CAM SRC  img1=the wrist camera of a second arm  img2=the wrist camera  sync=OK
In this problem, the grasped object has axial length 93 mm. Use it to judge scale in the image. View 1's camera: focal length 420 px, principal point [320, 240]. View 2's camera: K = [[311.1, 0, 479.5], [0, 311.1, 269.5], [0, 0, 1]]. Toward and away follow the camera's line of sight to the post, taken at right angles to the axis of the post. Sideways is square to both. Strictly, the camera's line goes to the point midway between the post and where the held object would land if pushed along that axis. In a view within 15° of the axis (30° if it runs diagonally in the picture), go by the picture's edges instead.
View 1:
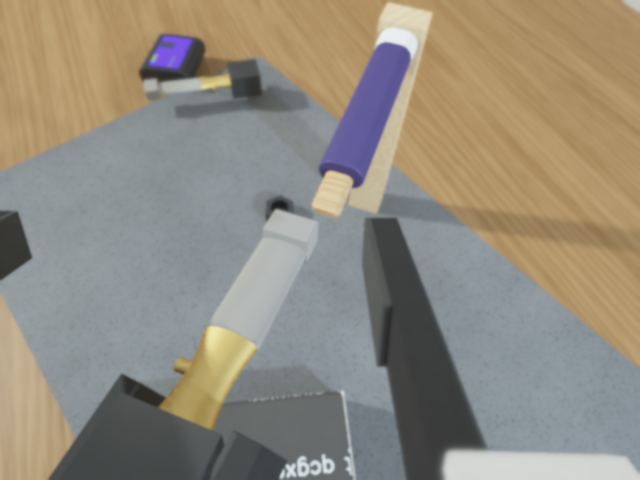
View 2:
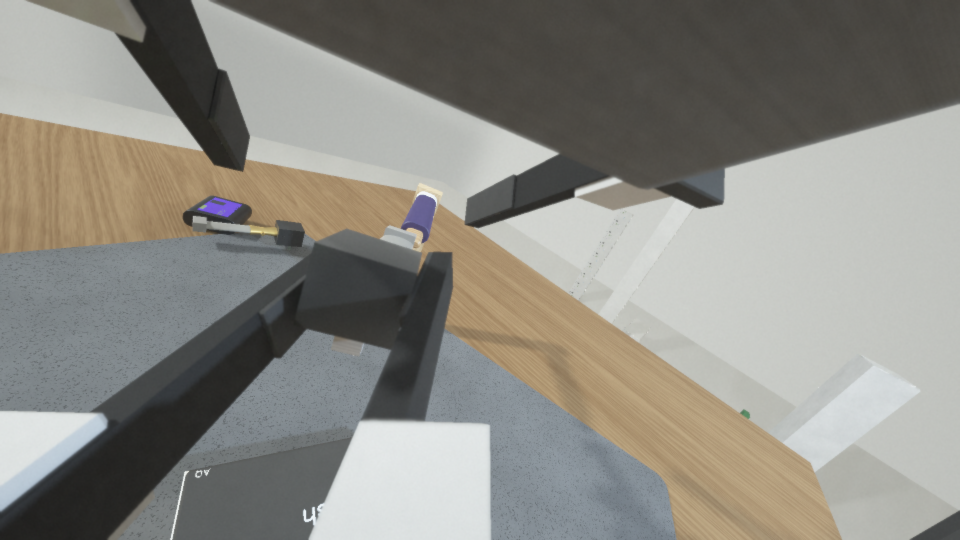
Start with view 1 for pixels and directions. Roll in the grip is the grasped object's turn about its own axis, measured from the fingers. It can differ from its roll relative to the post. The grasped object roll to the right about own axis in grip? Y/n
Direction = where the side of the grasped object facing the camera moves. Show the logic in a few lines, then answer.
Across its leading end, its midline runs from [275, 219] to [318, 232]
Square in the fingers, that would run from [276, 225] to [317, 226]
So it's rolled about 19° to the right
Answer: yes
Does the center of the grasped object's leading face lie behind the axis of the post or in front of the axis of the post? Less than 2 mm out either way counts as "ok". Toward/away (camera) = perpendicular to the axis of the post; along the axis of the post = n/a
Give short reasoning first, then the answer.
View 1: leading end at [296, 225], post at [324, 212]
View 2: leading end at [400, 238], post at [411, 243]
Let g be the gap along the axis, d the offset away from view 1's camera, and s the offset to the right in view 1
s ≈ -6.7 mm
In view 1 it looks 7.4 mm out along the axis: 0.82 g + 0.57 d + 0.02 s = 7.4
In view 2 it looks -0.3 mm out along the axis: 0.37 g + 0.91 d + 0.2 s = -0.3
Solving: g = 11.7 mm, d = -3.6 mm
Answer: in front
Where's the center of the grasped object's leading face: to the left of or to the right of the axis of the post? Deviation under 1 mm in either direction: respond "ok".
left
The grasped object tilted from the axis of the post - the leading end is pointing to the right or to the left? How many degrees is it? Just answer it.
right, 3°
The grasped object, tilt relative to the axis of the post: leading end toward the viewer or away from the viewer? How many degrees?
away, 11°
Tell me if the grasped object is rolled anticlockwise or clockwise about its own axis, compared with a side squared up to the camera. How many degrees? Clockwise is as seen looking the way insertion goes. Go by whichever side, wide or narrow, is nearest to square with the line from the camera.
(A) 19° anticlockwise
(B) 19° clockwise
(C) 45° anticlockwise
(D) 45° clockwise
A
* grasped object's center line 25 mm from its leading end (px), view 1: [263, 282]
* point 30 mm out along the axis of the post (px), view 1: [292, 287]
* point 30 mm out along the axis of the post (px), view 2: [403, 265]
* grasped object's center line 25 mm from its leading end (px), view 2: [394, 247]
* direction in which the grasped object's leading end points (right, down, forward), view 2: [-0.14, -0.24, 0.96]
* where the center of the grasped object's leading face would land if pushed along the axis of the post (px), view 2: [403, 231]
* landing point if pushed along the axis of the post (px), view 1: [309, 199]
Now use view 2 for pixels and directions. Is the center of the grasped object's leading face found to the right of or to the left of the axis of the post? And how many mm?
left, 6.0 mm
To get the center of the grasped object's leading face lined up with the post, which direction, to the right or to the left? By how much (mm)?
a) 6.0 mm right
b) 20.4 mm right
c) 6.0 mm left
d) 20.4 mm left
a
